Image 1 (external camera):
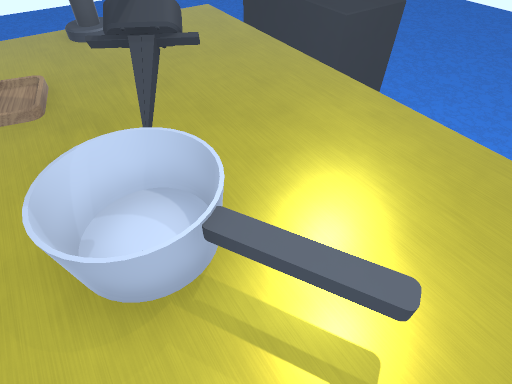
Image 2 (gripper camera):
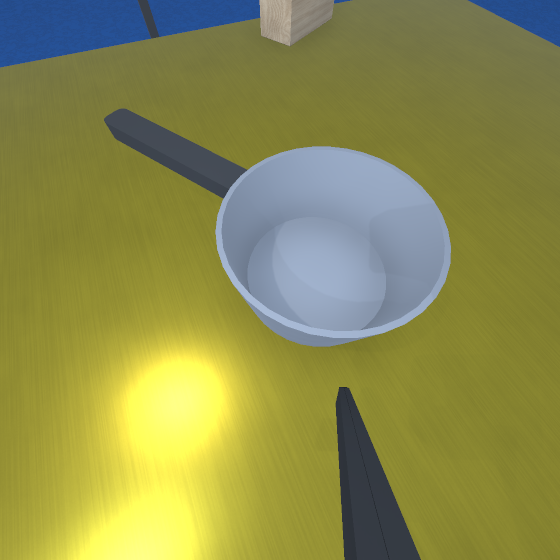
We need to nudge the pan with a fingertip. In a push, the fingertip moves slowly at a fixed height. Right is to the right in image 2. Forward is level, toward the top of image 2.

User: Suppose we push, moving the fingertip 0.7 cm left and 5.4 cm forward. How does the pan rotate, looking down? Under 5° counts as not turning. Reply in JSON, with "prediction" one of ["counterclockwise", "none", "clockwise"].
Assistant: {"prediction": "none"}

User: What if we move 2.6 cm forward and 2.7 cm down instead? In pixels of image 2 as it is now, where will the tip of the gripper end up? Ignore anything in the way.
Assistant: (327, 350)

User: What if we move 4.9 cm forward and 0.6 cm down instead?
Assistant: (330, 308)

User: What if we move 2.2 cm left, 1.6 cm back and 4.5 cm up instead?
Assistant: (311, 444)

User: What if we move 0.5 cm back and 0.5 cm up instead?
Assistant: (344, 404)
